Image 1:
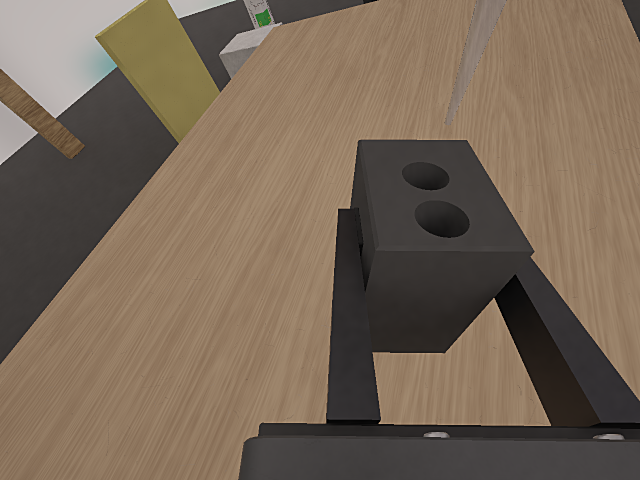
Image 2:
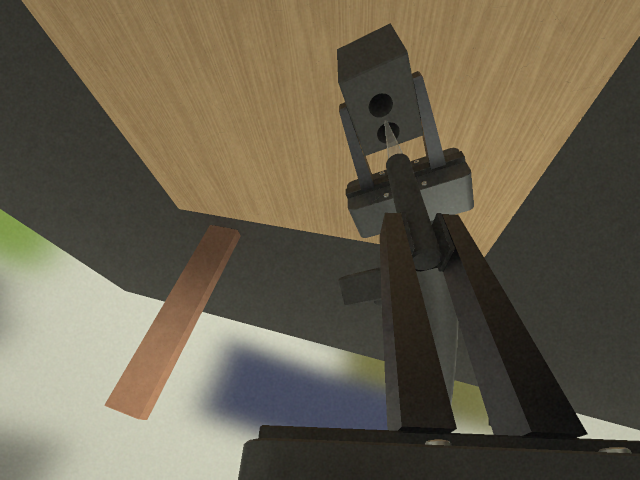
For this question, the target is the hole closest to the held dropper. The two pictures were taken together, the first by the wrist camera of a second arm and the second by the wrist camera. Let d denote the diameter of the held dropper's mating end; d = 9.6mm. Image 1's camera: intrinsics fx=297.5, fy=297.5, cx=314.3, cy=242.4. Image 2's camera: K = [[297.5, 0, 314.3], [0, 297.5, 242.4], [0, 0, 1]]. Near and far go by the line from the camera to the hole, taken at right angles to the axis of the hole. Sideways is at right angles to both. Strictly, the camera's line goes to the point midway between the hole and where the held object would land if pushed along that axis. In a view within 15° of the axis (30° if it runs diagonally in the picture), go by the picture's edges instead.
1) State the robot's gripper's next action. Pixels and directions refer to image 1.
It's lined up and straight, so push it straight in.
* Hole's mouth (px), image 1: (425, 175)
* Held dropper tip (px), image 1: (447, 123)
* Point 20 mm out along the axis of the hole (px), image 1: (442, 124)
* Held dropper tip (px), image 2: (385, 121)
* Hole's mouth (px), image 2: (380, 105)
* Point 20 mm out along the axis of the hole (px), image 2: (384, 117)
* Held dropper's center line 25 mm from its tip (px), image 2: (390, 139)
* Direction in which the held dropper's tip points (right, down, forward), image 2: [0.04, -0.73, 0.68]
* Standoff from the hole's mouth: 21.3 mm
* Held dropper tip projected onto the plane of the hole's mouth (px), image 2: (382, 108)
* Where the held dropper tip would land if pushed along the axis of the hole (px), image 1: (428, 179)
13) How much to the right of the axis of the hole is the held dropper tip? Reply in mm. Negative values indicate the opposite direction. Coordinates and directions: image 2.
0.4
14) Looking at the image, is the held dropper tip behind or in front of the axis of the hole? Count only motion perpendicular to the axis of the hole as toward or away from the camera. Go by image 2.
Behind
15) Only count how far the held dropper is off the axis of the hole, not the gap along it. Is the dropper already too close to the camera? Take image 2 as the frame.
No
